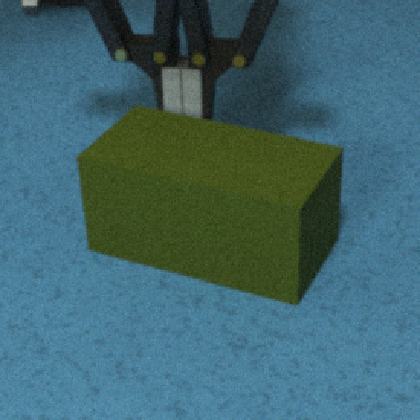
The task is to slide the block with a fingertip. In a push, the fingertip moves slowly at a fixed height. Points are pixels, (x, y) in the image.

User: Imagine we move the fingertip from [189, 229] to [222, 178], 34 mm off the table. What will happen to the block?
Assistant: It slides, and turns counterclockwise by about 20° (seen from above).
